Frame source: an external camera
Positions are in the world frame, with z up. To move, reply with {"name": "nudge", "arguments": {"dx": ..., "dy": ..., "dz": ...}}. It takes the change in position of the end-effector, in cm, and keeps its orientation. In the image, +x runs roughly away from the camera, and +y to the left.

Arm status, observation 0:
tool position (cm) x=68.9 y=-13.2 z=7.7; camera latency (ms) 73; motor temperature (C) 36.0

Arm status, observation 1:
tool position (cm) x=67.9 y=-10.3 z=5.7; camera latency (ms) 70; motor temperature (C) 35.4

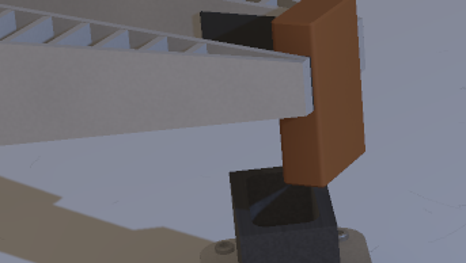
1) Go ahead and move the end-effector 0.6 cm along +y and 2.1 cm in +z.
{"name": "nudge", "arguments": {"dx": 0.0, "dy": 0.6, "dz": 2.1}}
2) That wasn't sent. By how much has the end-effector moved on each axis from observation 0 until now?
x=-1.0 y=2.9 z=-2.0
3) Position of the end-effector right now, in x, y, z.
x=67.9 y=-10.3 z=5.7
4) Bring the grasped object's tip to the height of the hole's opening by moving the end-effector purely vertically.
{"name": "nudge", "arguments": {"dx": 0.0, "dy": 0.0, "dz": -0.8}}
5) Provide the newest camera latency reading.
70 ms
